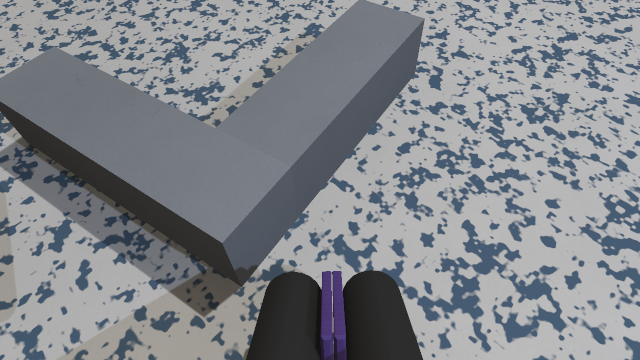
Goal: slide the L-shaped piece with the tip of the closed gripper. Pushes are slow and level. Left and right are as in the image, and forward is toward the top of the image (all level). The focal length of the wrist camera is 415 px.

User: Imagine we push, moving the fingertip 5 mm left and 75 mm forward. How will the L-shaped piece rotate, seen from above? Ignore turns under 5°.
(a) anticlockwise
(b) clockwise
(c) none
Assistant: a

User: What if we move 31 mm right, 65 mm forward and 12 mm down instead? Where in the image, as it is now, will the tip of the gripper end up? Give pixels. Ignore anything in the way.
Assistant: (418, 139)
